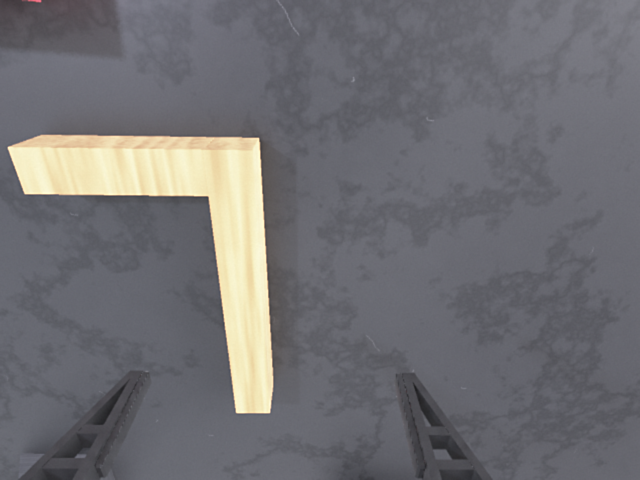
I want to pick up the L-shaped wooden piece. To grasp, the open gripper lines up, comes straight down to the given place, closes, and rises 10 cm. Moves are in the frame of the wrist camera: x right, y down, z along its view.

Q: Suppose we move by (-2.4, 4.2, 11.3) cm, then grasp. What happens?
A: It's held firmly, and lifts cleanly.

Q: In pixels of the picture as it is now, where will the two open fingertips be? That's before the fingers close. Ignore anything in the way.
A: (196, 379) and (315, 380)

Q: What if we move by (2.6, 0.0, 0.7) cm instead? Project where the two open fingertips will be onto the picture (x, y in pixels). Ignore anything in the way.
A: (250, 367) and (477, 370)
